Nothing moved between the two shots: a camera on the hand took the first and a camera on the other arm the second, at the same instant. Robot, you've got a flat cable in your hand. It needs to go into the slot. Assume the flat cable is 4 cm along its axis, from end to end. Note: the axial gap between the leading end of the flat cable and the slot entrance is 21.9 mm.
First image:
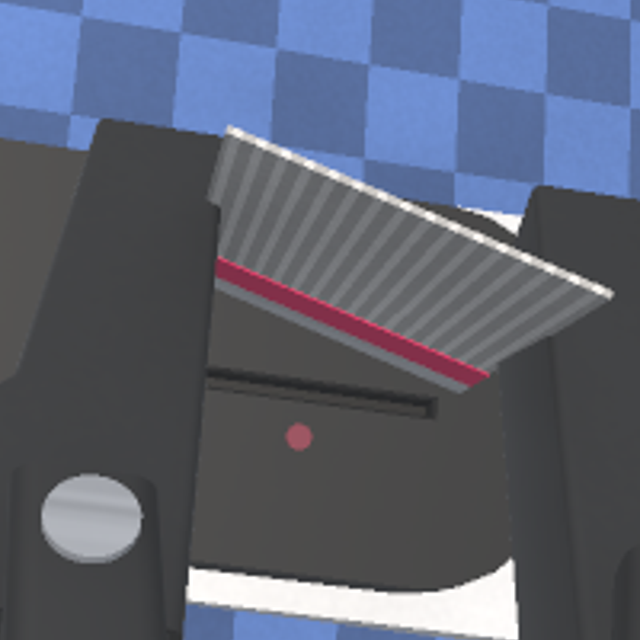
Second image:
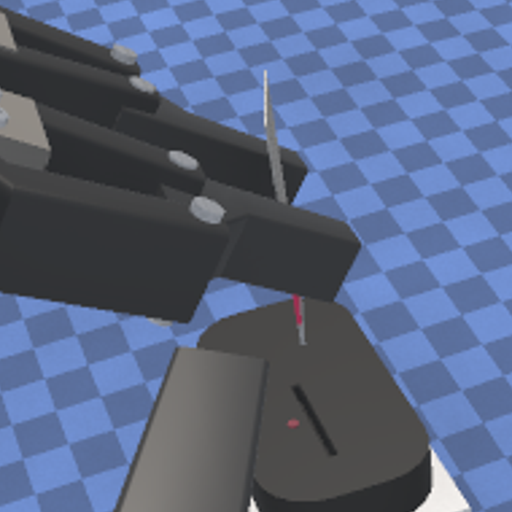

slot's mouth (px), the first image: [304, 390]
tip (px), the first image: [323, 330]
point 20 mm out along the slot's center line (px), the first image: [343, 350]
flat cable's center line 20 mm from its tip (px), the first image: [364, 280]
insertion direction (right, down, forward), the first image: [-0.17, 0.32, 0.93]
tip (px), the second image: [301, 310]
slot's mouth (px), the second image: [313, 419]
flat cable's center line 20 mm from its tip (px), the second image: [283, 207]
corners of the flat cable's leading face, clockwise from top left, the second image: [297, 278], [300, 278], [305, 344], [301, 344]
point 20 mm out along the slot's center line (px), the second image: [300, 326]
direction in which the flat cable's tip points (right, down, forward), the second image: [0.09, 0.83, 0.54]
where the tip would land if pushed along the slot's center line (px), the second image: [314, 412]
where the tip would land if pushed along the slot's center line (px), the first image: [283, 376]

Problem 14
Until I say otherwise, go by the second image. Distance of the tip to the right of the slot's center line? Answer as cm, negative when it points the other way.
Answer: 0.04

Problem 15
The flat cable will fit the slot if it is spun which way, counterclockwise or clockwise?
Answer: counterclockwise

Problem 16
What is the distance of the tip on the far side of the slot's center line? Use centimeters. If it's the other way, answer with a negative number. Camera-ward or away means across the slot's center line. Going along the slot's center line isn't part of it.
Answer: 0.19

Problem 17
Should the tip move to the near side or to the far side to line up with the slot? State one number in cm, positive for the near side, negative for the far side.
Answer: 0.19

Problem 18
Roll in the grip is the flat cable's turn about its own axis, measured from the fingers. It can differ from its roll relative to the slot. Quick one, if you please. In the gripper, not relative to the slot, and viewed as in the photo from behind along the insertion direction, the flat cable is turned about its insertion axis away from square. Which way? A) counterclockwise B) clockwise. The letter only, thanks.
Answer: B

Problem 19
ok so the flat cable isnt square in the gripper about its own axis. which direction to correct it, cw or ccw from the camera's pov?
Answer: ccw

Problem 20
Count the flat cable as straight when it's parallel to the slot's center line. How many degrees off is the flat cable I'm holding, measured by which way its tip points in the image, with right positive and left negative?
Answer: 2°

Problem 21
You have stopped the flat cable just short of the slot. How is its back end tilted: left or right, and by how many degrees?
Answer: Left, 2°

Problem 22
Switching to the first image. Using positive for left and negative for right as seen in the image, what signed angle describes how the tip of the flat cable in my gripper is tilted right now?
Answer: -2°
